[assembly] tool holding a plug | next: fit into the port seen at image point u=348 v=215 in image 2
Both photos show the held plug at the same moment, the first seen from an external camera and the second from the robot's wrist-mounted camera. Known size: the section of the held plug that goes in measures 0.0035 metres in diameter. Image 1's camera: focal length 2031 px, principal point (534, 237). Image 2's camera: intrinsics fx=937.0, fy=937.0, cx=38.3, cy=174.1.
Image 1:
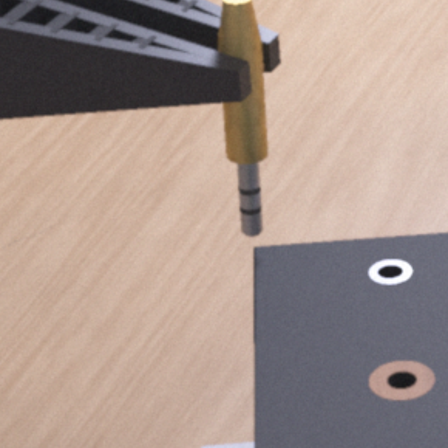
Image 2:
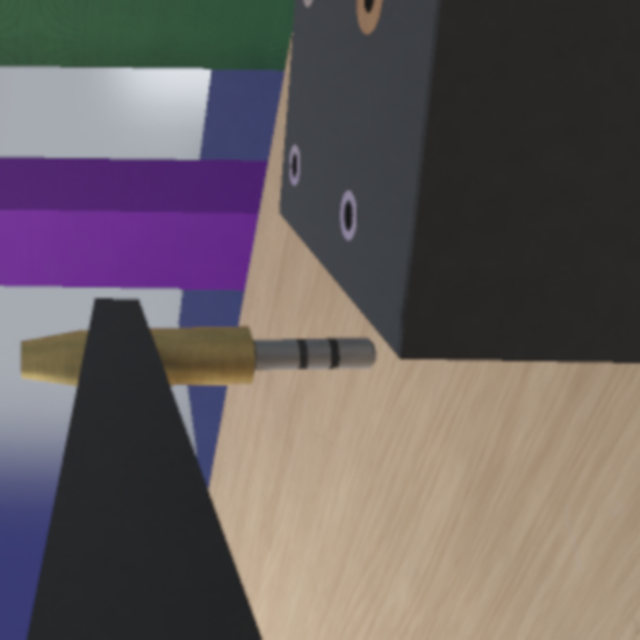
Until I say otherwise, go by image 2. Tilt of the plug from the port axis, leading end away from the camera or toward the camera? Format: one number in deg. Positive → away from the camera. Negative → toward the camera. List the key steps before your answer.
If it were straight, the plug would be seen about 71° from end-on
It's seen about 74° from end-on
Its tail end leans 74 - 71 = 3° away from the camera, so its leading end points toward the camera
So: -3
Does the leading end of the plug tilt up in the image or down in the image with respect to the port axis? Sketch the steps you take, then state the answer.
Leading end at (373, 352)
30 mm back along its center line: (110, 357)
If it were straight, that would be at (110, 348)
The difference has a component of 10.7 px down in the image
At about 8.78 px/mm, that's 10.7 / 8.78 = 1.2 mm
Its tail end leans asin(1.2 / 30) = 2° that way, so its leading end points up in the image
So: up
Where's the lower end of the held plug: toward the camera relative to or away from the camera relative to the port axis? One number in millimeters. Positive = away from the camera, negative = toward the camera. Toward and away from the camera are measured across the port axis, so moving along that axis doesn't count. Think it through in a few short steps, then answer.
Image 2: leading end at (373, 352), port at (348, 215)
Image 1: leading end at (252, 233), port at (390, 271)
Let g be the gap along the axis, d the offset away from image 2's camera, and s the offset downward in image 2
s ≈ 16.8 mm
In image 2 it looks -2.7 mm out along the axis: 0.95 g + 0.3 d - 0.02 s = -2.7
In image 1 it looks -21.7 mm across the axis (right is positive): 0.93 d - 0.36 s = -21.7
Solving: g = 2.8 mm, d = -16.8 mm
So: -16.8
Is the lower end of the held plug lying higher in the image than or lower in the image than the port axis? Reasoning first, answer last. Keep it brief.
Leading end at (373, 352), port at (348, 215)
Gap along the axis ≈ 2.8 mm
Pushed straight in, it lands at (397, 353)
Its miss has a component of 135.9 px down in the image
Scale that way ≈ 8.1 px/mm
Offset = 135.9 / 8.1 = 16.8 mm
So: lower
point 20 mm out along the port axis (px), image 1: (383, 162)
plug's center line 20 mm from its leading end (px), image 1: (245, 120)
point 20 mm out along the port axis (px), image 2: (199, 213)
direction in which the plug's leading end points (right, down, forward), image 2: [1.00, -0.03, -0.06]
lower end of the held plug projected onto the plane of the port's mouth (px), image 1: (253, 248)
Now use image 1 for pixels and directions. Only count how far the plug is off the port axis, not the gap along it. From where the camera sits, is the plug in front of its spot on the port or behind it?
behind
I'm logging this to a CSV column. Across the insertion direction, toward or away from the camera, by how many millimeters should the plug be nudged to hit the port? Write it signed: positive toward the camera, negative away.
10.4
